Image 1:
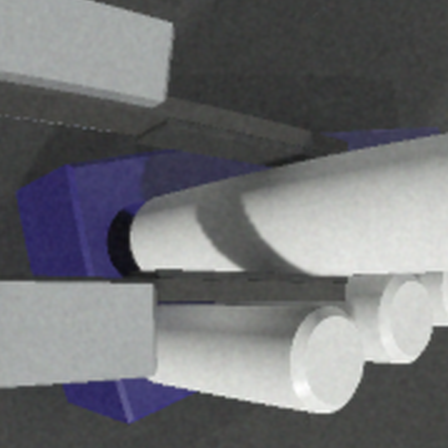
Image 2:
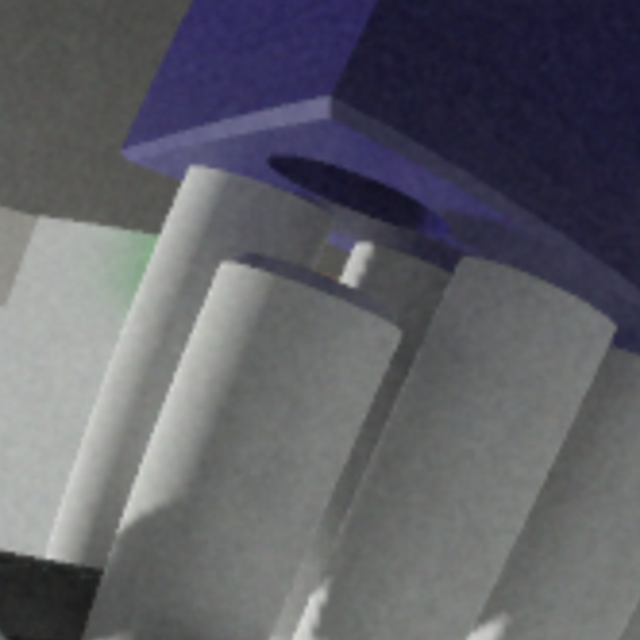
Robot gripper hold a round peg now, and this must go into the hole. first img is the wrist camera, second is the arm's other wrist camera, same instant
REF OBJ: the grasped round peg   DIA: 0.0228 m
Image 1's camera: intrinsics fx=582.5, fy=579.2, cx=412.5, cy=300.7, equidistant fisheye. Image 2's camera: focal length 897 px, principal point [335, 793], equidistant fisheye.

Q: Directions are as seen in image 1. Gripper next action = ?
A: It's lined up and straight, so slide it straight in.

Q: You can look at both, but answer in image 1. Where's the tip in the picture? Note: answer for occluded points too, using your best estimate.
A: [163, 239]

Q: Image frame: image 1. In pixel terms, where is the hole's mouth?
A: [142, 242]

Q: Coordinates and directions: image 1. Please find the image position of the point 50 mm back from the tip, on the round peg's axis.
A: [293, 220]

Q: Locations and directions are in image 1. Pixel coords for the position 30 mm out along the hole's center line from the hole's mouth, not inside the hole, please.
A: [203, 233]

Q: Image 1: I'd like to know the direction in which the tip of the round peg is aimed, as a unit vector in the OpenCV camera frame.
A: [-0.83, 0.00, 0.56]

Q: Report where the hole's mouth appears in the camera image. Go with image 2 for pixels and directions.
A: [358, 195]

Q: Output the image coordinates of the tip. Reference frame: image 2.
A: [319, 281]

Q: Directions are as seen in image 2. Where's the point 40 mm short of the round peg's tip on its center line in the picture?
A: [196, 581]

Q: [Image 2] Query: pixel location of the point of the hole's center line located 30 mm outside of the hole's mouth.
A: [261, 419]

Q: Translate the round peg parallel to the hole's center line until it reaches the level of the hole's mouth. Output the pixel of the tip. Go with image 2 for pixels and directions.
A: [358, 195]

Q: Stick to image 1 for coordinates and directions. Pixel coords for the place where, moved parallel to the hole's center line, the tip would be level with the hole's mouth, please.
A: [142, 242]

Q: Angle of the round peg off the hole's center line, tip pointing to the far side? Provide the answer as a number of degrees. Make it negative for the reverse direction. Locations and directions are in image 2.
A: 0
